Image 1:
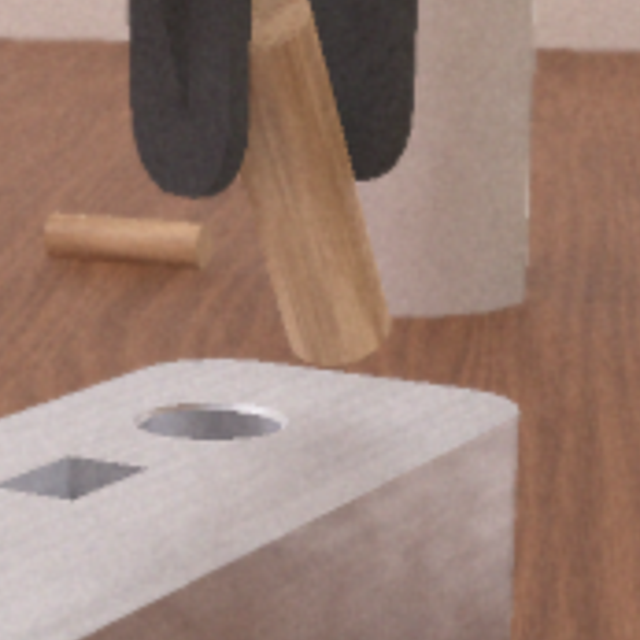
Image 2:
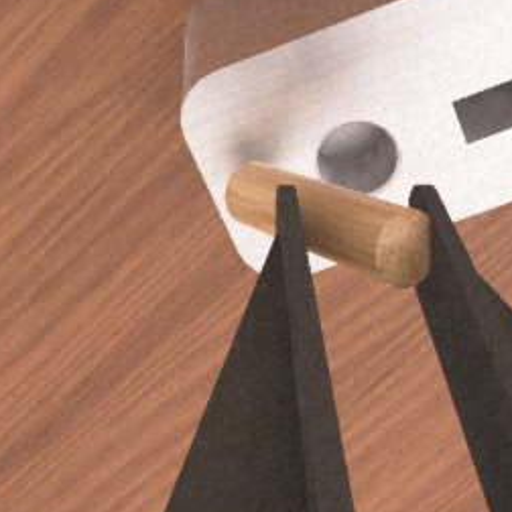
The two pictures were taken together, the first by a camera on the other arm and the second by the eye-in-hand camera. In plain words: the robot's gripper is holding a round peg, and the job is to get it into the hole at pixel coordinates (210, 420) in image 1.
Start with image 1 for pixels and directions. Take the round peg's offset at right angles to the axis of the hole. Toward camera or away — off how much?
13.0 mm away from the camera.

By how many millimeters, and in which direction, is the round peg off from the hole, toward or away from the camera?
13.0 mm away from the camera

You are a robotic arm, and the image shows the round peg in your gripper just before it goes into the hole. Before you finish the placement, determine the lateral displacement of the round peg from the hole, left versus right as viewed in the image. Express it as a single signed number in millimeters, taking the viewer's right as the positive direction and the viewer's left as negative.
+12.5 mm

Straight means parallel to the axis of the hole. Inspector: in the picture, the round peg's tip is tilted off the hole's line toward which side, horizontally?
Right

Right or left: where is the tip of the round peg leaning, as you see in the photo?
right

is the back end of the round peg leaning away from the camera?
no

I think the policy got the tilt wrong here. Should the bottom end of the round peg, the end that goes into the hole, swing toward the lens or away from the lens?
toward
